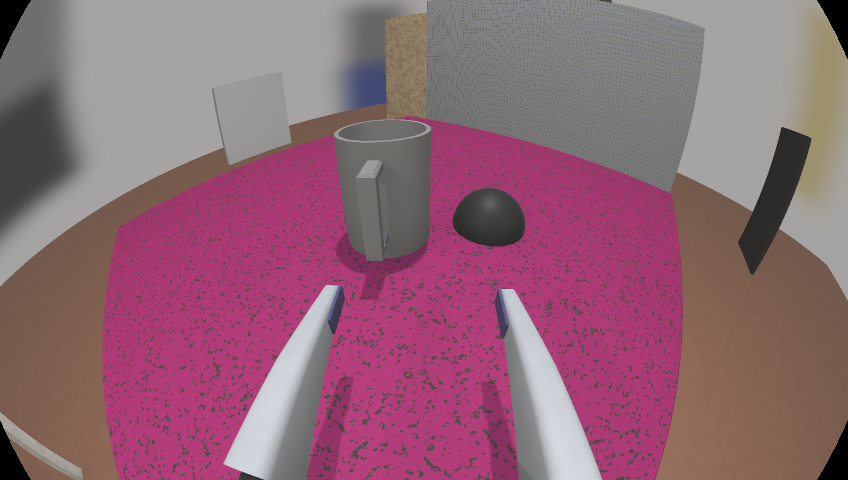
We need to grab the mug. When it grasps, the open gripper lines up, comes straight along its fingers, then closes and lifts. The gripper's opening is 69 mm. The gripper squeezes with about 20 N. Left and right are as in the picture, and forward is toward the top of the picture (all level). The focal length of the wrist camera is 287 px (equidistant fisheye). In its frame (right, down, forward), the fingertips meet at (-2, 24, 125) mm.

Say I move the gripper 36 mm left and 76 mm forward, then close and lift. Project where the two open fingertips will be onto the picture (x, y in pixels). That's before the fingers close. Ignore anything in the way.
(318, 209) and (418, 210)

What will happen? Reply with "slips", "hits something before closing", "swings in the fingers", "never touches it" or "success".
success
